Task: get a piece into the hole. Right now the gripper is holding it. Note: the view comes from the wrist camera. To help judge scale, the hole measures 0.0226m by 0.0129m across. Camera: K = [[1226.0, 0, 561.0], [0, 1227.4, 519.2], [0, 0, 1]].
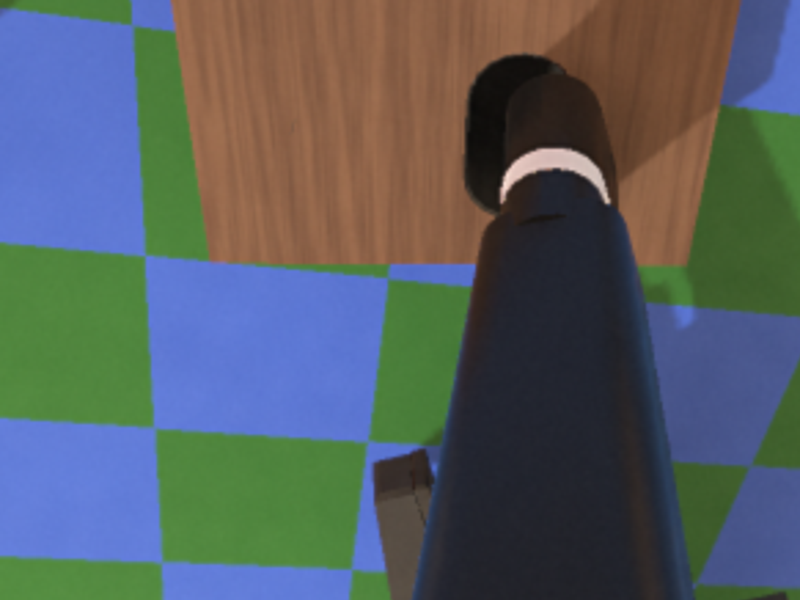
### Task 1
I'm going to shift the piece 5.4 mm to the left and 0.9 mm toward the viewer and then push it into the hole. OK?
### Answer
Not yet. Tilt the piece's rear end 7 degrees to the right and 3 degrees toward the viewer, pivoting on its leading end. Turn it 19 degrees clockwise, as seen from its rear end. Then make that move, and push it straight in.
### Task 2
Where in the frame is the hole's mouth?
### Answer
[519, 141]
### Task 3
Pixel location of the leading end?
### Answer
[563, 144]
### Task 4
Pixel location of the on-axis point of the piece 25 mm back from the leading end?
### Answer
[563, 280]
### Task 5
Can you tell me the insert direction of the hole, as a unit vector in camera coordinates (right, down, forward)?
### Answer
[-0.11, -0.75, 0.65]
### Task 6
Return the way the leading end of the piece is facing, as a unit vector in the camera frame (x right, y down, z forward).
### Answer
[0.00, -0.80, 0.60]
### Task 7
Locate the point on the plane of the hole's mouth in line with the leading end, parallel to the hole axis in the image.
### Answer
[562, 139]
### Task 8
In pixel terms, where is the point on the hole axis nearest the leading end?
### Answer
[520, 146]
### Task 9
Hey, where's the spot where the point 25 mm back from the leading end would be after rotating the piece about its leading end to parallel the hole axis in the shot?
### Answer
[588, 267]
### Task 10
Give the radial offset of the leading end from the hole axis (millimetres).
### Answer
5.5
